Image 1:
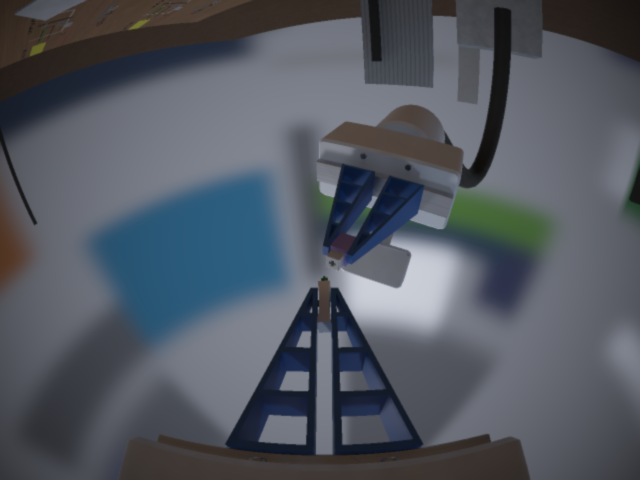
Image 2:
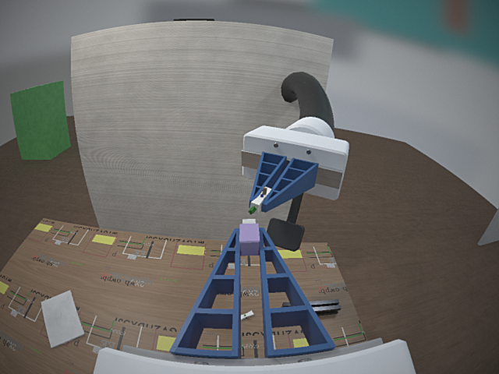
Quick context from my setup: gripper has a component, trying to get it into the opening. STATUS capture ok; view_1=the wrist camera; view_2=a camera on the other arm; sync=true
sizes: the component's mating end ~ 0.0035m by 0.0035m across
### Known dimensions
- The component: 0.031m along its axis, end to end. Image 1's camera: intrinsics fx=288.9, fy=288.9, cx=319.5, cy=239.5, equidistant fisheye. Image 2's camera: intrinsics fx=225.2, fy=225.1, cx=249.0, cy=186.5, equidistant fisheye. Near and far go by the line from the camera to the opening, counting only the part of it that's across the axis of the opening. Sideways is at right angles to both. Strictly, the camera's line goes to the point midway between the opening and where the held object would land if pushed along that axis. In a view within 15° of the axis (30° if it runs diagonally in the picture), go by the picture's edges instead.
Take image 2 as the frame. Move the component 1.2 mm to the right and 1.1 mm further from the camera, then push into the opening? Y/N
No. That move goes the wrong way. Swing the component's back end 26.6° to the left, pivoting on its tip. Roll it 9.6° clockwise, as seen from its back end. Shift the component 1.2 mm to the left and 1.1 mm further from the camera. Then slide it straight in.

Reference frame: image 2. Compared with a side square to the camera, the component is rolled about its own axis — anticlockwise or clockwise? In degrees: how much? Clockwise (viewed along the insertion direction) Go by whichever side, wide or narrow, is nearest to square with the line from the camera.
Hard to tell from this view: probably between 56.0° clockwise and 5.0° clockwise. I'd look again from closer, or from another side.

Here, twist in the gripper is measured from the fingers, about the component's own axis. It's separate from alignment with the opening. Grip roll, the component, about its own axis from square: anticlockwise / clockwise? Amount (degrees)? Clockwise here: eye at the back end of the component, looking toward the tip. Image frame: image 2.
Unclear from this view: probably between 18.0° clockwise and 28.0° anticlockwise. I'd look again from closer, or from another side.

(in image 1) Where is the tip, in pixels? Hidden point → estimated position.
(324, 278)

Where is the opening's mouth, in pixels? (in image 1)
(332, 263)

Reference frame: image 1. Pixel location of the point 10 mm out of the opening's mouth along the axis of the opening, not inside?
(324, 274)

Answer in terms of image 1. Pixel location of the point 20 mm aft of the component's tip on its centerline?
(324, 308)

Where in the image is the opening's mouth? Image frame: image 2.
(249, 223)

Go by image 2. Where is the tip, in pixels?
(250, 212)

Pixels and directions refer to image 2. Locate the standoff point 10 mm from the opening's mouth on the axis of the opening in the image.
(248, 215)

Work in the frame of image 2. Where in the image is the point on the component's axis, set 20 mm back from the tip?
(262, 198)

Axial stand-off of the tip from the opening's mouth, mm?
11.6 mm

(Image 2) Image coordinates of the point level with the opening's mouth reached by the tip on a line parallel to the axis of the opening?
(250, 222)

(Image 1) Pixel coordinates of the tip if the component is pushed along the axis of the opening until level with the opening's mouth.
(334, 265)

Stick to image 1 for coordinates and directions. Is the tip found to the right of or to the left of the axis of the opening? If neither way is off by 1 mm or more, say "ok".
right

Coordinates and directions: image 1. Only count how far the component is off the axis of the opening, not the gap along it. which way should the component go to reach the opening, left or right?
left

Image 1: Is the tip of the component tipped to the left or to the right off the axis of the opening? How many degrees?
24.7° left

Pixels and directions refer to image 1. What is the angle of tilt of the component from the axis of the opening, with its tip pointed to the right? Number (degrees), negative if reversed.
-24.7
